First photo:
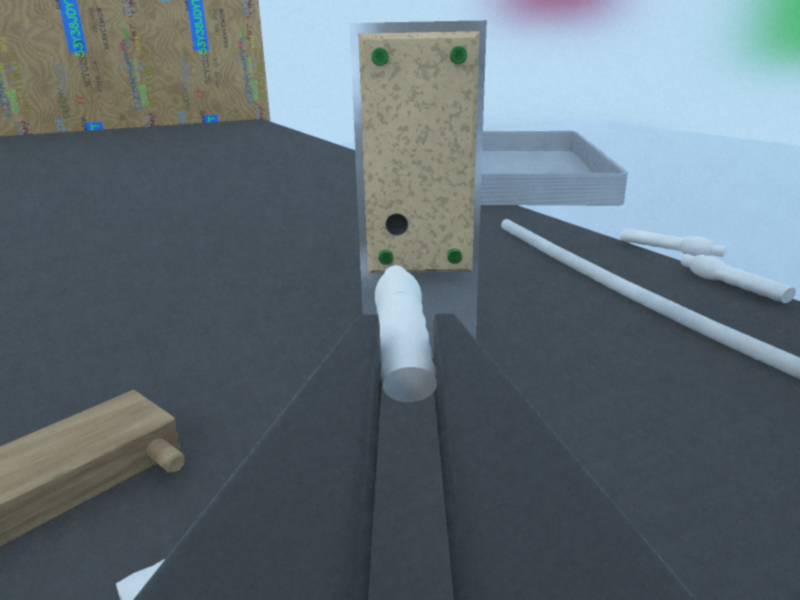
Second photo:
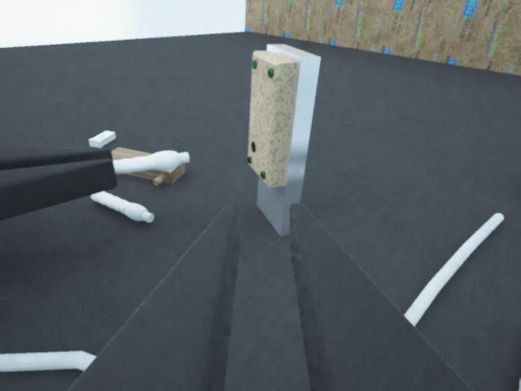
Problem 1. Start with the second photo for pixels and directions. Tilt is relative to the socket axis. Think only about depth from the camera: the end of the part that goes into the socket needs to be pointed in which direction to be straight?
Toward the camera
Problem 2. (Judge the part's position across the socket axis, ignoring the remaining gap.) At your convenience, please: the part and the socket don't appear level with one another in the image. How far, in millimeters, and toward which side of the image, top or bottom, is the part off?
Toward the bottom, 1 mm
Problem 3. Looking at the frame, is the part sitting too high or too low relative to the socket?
Too low
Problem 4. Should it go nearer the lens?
Yes
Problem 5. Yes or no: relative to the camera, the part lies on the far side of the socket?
Yes
